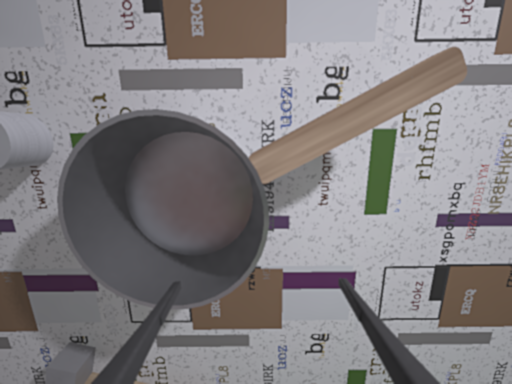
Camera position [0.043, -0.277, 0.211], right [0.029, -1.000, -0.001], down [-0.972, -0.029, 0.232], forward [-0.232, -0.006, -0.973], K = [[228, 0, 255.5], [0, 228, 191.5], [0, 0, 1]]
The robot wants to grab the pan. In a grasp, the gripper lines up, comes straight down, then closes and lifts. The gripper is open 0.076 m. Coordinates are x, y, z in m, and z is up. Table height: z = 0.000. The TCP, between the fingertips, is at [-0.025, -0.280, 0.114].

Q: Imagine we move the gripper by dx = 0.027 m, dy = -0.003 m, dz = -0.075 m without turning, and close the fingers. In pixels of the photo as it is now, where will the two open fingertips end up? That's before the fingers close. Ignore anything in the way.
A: [213, 193] and [311, 191]

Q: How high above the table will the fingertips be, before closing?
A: 0.040 m

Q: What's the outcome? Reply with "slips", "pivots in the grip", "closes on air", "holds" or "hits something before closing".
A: pivots in the grip

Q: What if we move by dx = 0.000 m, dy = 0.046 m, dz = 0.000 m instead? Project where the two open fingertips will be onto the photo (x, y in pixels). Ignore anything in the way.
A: [85, 282] and [242, 278]

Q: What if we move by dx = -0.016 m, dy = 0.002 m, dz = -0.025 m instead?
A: [191, 282] and [317, 279]

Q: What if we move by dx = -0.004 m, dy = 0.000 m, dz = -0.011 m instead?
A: [188, 278] and [330, 275]

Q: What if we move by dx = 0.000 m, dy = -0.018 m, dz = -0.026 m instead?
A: [225, 257] and [353, 255]

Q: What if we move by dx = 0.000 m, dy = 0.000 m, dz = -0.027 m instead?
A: [195, 256] and [322, 253]

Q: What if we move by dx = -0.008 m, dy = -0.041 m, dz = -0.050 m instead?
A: [262, 251] and [370, 249]

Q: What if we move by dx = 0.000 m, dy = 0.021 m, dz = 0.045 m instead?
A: [58, 380] and [320, 375]
